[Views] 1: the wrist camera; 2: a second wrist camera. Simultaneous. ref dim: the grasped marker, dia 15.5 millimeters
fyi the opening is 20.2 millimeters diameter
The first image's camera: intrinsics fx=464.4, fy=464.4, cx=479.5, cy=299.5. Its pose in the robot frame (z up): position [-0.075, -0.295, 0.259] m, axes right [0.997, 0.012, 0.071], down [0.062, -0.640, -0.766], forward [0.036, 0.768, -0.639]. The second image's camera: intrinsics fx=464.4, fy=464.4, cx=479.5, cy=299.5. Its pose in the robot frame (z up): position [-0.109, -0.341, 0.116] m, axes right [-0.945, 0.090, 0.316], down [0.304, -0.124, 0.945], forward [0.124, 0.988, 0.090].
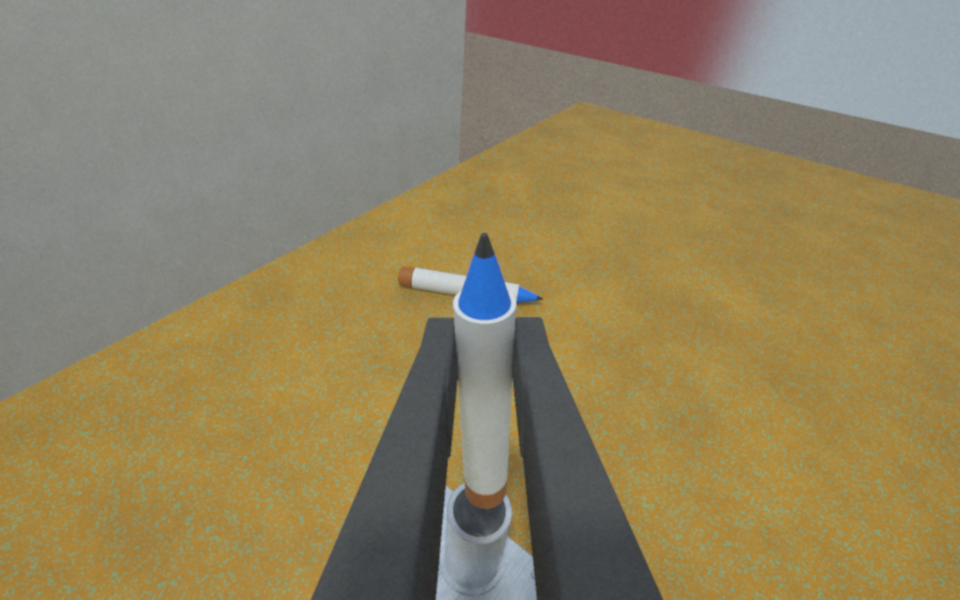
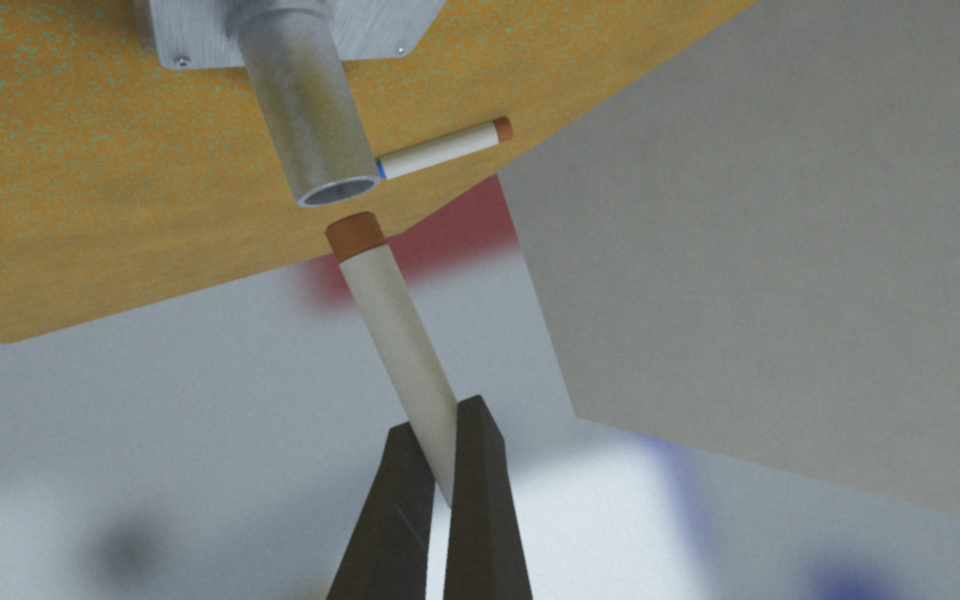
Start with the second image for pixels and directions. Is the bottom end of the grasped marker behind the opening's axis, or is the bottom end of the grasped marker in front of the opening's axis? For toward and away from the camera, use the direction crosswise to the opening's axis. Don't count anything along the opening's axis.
Behind

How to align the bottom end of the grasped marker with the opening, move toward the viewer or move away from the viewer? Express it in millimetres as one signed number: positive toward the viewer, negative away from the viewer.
4.4

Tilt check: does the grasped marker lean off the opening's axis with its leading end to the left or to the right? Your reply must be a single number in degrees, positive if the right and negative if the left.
-4.4

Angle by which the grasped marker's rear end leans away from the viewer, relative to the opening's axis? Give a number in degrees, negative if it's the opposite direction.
-1.5

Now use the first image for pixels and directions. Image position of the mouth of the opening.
(479, 509)

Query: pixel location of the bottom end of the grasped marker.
(485, 489)

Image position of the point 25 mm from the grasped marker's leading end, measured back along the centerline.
(485, 452)

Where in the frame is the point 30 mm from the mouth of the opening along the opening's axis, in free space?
(485, 466)

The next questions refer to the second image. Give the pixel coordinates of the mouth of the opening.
(339, 192)

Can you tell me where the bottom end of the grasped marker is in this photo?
(348, 220)

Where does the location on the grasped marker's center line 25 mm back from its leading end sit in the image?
(383, 298)

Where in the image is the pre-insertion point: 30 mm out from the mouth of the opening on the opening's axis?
(375, 293)

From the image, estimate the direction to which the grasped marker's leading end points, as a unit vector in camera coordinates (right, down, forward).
[-0.39, -0.92, -0.08]

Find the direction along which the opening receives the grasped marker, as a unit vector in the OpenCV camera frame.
[-0.32, -0.94, -0.09]

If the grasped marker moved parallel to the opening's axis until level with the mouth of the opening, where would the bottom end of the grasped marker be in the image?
(339, 196)

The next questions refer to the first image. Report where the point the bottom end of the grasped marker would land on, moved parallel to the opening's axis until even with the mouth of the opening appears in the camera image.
(484, 499)

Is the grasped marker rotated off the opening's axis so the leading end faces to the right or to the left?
Right

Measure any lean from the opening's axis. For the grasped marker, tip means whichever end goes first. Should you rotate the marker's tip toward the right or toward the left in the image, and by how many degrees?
Toward the left, 4.6°

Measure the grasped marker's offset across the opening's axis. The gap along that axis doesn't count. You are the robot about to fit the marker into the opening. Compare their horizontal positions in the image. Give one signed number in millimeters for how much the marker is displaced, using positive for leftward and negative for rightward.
-1.1 mm

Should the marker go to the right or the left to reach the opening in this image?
The left
